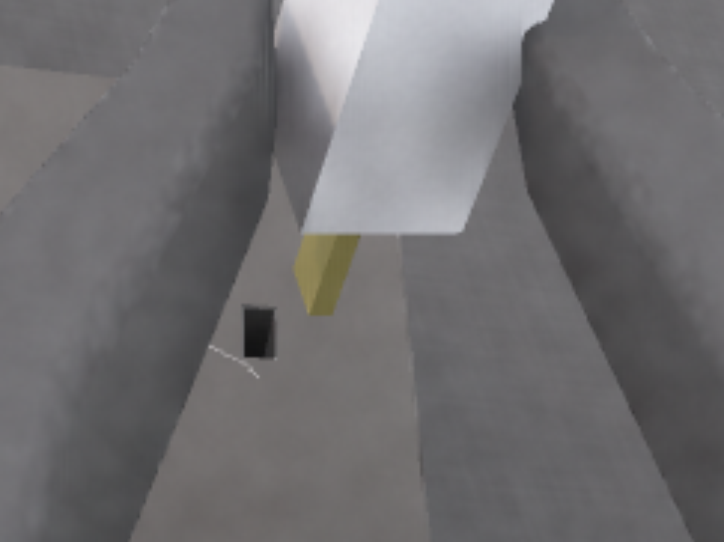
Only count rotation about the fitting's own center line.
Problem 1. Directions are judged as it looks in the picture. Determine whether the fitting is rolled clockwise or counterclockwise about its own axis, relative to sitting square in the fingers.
counterclockwise
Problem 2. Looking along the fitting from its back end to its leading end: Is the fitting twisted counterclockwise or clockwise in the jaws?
counterclockwise
